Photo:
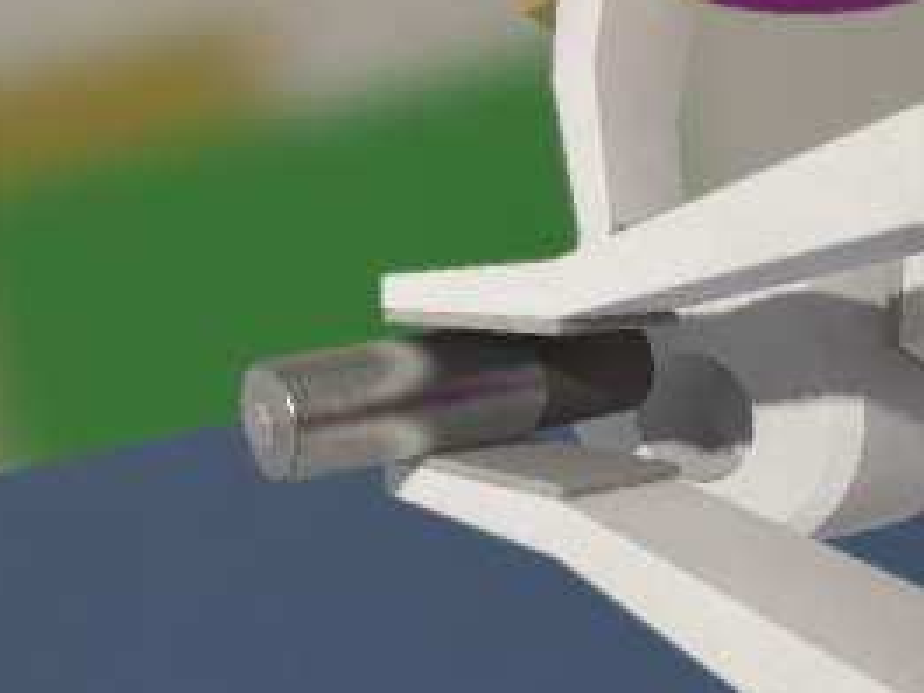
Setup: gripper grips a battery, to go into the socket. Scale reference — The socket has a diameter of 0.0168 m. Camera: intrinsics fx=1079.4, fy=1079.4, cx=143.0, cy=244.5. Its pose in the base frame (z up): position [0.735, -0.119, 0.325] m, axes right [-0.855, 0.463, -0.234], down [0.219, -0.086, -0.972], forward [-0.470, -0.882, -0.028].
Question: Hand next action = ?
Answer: Tilt the battery's rear end 4 deg toward the top of the picture and 10 deg nearer to the camera, pivoting on its leading end. Shift the battery 9 mm toward the bottom of the picture and 4 mm nearer to the camera. Then guide it straight in.

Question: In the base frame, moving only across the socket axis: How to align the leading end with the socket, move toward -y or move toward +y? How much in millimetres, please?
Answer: 5 mm +y

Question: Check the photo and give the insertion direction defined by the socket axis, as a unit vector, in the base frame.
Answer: [-0.98, 0.00, -0.20]

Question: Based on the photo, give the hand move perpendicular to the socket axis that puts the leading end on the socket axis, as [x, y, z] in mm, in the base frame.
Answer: [1.7, 4.7, -8.0]

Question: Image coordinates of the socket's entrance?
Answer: (691, 416)

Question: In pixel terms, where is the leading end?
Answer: (614, 356)

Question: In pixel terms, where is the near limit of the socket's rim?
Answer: (752, 411)

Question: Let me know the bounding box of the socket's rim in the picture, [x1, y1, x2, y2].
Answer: [635, 351, 754, 482]

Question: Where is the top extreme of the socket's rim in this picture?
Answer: (678, 351)

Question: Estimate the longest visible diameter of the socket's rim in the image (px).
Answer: 136

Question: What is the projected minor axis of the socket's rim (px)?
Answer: 113

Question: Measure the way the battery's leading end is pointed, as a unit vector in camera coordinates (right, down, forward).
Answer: [0.94, -0.12, 0.32]

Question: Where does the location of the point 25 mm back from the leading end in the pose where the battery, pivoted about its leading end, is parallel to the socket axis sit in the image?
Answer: (470, 369)

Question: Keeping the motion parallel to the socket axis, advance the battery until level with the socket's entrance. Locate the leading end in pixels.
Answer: (653, 352)
